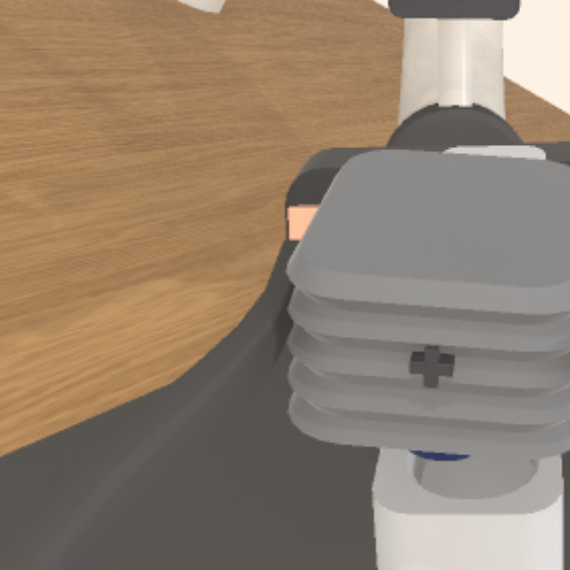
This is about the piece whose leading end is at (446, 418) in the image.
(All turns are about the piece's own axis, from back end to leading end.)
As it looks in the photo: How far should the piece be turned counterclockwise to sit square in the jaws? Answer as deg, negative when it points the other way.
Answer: 5
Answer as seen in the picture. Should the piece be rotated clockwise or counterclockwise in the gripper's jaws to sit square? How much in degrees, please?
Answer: Counterclockwise, 5°
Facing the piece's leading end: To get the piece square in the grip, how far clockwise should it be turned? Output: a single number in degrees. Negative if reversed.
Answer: 5
